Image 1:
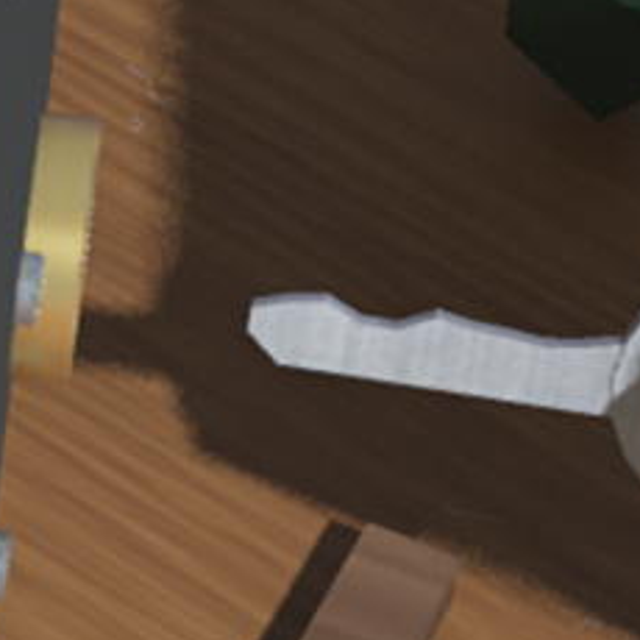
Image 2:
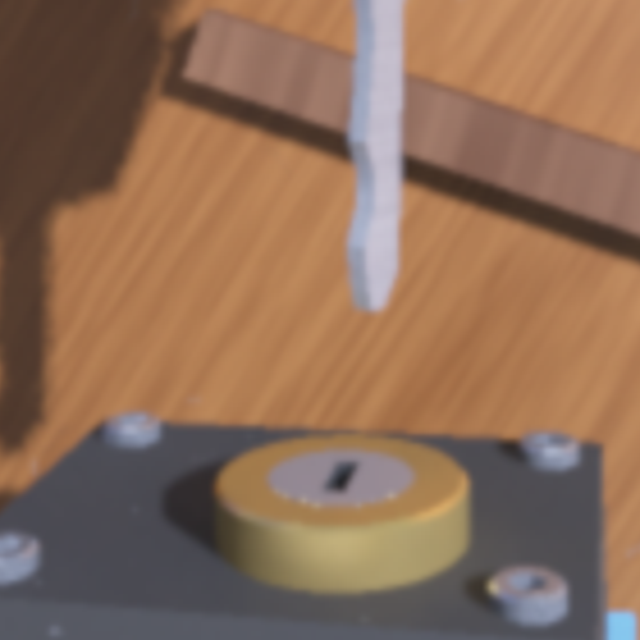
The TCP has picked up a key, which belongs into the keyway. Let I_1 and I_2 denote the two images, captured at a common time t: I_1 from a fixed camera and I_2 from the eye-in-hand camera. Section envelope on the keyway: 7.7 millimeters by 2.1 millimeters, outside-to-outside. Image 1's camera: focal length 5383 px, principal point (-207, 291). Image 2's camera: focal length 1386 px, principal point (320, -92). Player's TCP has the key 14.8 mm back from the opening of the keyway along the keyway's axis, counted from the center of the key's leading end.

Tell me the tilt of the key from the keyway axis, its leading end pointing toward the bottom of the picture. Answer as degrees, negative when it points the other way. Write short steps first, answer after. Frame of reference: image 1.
Leading end at (250, 315)
30 mm back along its center line: (596, 370)
If it were straight, that would be at (597, 358)
The difference has a component of 11.3 px toward the bottom of the picture
At about 11.61 px/mm, that's 11.3 / 11.61 = 1.0 mm
Its rear end leans asin(1.0 / 30) = 2° that way, so its leading end points toward the top of the picture
=> -2
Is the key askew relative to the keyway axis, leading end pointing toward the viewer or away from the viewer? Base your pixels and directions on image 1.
Away
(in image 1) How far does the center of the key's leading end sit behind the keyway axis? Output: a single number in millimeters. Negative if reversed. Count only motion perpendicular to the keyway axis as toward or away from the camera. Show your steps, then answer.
Image 1: leading end at (250, 315), keyway at (86, 250)
Image 2: leading end at (369, 307), keyway at (340, 476)
Let g be the gap along the axis, d the offset away from image 1's camera, and s the offset downward in image 1
s ≈ 3.7 mm
In image 1 it looks 14.8 mm out along the axis: 1.0 g = 14.8
In image 2 it looks 3.0 mm across the axis (right is positive): -0.57 d + 0.82 s = 3.0
Solving: g = 14.8 mm, d = 0.1 mm
=> +0.1
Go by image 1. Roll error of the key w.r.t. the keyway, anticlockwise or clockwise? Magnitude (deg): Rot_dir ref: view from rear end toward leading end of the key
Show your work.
Across its leading end, its midline runs from (248, 326) to (252, 303)
Matched to the keyway, that would run from (249, 324) to (252, 305)
So it's rolled about 20° clockwise
=> 20° clockwise
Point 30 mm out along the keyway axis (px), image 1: (431, 294)
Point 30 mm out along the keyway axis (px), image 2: (333, 148)
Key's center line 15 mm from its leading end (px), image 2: (372, 146)
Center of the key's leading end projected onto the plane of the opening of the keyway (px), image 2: (373, 467)
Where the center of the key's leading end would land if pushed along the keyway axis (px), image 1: (80, 293)
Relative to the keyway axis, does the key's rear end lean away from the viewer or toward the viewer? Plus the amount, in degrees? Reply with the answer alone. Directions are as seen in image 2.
1° toward
